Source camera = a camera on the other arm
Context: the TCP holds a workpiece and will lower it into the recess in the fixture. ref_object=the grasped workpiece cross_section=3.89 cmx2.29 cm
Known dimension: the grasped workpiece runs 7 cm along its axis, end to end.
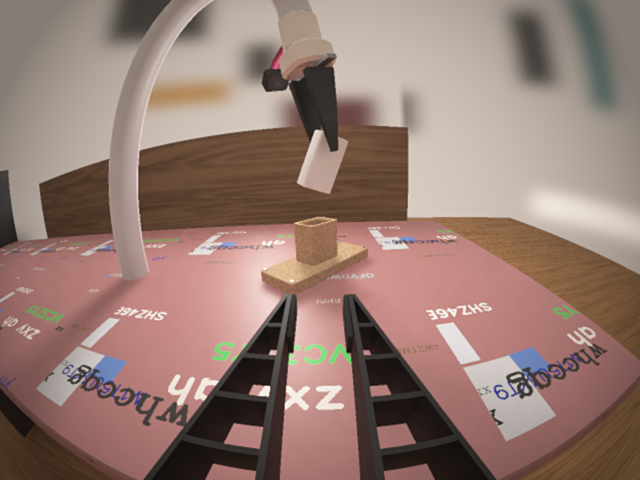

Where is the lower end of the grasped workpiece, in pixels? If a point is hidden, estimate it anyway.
(313, 188)
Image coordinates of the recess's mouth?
(315, 221)
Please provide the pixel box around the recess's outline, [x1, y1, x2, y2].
[298, 217, 332, 225]
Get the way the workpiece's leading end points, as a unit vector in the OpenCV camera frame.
[-0.33, 0.91, 0.26]
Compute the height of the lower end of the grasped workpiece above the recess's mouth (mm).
42 mm
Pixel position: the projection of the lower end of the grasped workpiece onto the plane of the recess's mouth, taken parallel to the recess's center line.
(314, 222)
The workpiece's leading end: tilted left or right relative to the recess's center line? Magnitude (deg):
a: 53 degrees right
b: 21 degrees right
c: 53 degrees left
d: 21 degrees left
d
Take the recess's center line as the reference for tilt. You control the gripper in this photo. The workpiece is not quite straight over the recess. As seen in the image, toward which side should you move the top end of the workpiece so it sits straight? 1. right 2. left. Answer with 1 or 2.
2
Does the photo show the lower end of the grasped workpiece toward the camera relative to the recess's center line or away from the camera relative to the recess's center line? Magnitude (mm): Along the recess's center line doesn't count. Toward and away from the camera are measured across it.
Can't tell exactly from this view: probably between 16 mm toward and 9 mm away. A closer look or another angle would help.
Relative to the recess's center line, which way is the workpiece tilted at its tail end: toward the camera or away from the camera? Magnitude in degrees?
0 degrees
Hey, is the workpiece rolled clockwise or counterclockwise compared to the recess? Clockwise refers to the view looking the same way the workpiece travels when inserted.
Clockwise
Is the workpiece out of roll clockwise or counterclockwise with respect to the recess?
Clockwise
